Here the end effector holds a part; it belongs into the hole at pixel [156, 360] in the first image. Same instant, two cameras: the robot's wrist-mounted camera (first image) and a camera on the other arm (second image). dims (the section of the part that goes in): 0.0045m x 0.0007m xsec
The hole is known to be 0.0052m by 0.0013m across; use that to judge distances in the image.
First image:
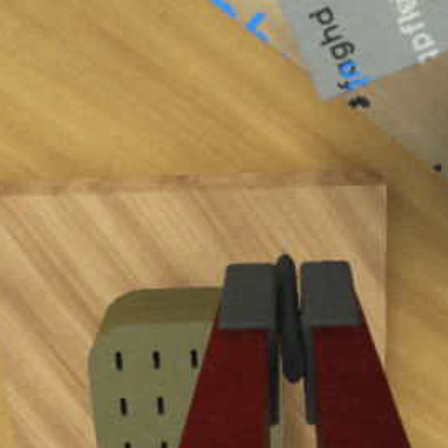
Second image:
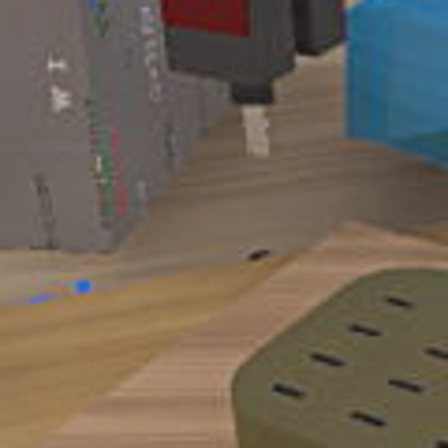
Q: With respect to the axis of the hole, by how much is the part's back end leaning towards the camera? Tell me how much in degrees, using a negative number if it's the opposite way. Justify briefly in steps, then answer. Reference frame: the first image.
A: If it were straight, the part would be seen about 33° from end-on
It's seen about 28° from end-on
Its back end leans 33 - 28 = 5° nearer to the camera, so its tip points further from the camera
=> 5
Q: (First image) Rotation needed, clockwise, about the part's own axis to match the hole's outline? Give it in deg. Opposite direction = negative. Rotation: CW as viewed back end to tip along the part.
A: 0
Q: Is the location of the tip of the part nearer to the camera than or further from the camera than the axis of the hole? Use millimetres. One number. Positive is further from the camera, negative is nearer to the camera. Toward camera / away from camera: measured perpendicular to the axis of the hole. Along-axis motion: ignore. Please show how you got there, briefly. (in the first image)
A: The first image: tip at [283, 251], hole at [156, 360]
The second image: tip at [259, 154], hole at [327, 360]
Let g be the gap along the axis, d the offset away from the first image's camera, and s the offset to the right in the first image
s ≈ 25.2 mm
In the first image it looks -24.6 mm out along the axis: 0.66 g + 0.74 d - 0.08 s = -24.6
In the second image it looks 34.4 mm out along the axis: 0.85 g - 0.39 d + 0.35 s = 34.4
Solving: g = 11.4 mm, d = -40.7 mm
=> -40.7
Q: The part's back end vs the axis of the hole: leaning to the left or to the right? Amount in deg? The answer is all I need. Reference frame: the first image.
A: right, 1 degree
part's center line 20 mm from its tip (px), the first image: [288, 306]
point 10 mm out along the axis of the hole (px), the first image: [148, 392]
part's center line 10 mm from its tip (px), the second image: [252, 96]
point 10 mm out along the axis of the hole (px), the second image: [322, 298]
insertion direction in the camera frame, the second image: [0.03, 0.83, 0.56]
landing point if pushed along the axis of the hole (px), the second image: [265, 215]
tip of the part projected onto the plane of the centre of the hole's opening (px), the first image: [282, 223]
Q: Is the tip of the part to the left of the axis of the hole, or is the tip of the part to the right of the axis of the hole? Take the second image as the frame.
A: left
